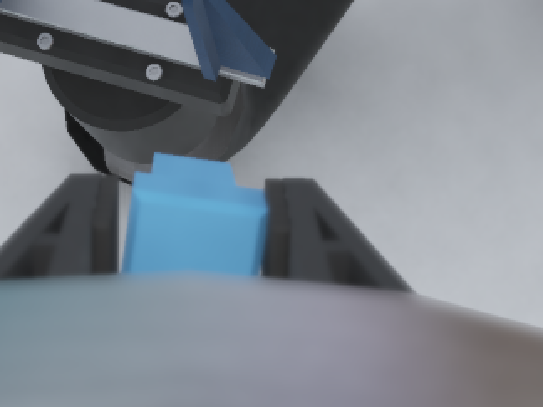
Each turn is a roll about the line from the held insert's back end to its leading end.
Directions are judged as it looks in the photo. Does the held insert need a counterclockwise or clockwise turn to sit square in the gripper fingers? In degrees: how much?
Counterclockwise, 7°

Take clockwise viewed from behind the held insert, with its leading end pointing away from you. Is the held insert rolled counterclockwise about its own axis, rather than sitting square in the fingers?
No
